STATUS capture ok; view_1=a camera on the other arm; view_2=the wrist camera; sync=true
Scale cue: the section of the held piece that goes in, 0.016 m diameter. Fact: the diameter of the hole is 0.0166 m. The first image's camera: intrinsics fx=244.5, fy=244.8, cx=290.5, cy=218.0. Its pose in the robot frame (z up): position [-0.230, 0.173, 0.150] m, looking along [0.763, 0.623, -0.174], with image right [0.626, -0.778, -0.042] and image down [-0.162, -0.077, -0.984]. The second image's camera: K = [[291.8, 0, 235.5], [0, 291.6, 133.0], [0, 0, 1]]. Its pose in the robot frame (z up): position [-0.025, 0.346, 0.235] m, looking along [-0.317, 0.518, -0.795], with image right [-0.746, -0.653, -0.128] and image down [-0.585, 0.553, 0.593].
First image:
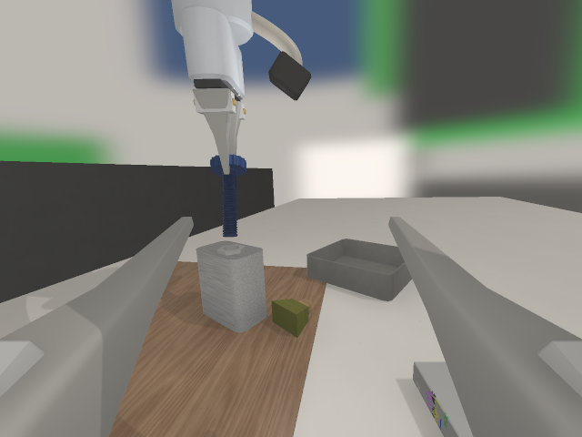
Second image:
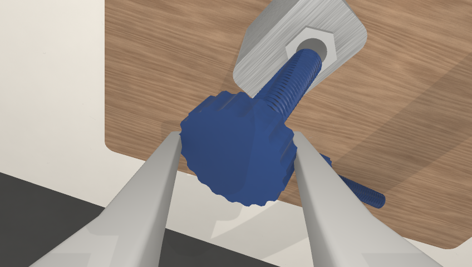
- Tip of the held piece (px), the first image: [230, 236]
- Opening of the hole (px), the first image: [231, 247]
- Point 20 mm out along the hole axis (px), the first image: [229, 229]
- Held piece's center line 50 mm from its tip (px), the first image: [229, 190]
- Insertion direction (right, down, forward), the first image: [0.04, 0.98, 0.17]
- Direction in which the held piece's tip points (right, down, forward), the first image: [0.07, 0.98, -0.18]
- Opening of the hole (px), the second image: [311, 53]
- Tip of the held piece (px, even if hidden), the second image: [306, 63]
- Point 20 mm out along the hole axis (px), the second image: [314, 68]
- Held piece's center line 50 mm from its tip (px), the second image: [268, 110]
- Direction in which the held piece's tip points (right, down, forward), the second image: [0.47, -0.54, 0.70]
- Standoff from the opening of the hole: 11.6 mm
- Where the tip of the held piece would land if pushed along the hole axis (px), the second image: [305, 54]
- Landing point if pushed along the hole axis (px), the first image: [231, 247]
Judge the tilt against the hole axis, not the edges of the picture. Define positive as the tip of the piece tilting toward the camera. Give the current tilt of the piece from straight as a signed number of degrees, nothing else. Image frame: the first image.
20
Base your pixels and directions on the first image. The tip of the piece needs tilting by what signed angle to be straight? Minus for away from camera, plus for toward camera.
-20°
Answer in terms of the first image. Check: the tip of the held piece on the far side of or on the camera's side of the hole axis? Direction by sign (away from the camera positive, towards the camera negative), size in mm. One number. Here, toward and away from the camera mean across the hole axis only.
3.1
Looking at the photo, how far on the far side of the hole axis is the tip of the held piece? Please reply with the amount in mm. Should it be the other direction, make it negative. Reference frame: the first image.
3.1
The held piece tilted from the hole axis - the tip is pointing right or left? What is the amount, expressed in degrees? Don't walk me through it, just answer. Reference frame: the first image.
Left, 4 deg
